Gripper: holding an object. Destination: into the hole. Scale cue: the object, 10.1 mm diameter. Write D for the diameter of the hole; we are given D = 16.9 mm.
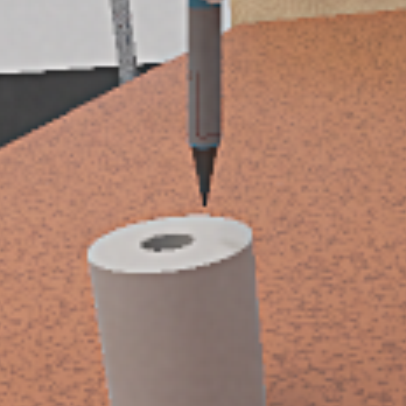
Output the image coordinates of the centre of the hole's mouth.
(167, 241)

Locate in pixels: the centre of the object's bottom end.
(204, 205)

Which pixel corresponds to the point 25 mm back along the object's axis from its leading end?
(204, 127)

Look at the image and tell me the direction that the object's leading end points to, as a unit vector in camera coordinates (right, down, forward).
[0.06, 0.87, 0.49]

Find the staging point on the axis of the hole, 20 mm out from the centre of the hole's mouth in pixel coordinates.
(160, 180)

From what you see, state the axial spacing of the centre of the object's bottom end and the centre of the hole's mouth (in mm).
10 mm

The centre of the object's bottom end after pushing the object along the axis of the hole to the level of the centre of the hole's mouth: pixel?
(207, 235)

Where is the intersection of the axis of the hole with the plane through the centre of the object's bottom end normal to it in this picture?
(164, 211)

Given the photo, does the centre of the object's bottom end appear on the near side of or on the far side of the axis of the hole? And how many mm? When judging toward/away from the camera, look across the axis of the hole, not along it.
Hard to tell from this view: somewhere between 2 mm to the near side and 13 mm to the far side. A closer look or another angle would help.

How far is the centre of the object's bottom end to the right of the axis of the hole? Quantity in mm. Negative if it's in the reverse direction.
+13

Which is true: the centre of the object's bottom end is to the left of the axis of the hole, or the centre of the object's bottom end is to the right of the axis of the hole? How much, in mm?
Right, 13 mm
